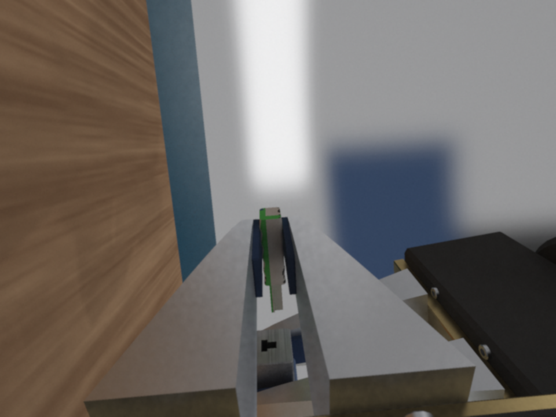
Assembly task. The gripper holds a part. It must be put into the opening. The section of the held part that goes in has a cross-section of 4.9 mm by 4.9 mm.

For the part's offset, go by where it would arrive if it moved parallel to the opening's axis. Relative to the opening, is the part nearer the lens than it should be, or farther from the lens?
Farther
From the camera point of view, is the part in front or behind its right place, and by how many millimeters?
Behind, 12.0 mm
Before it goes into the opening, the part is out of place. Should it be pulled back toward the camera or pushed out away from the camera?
Pulled back
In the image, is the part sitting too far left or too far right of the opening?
Right
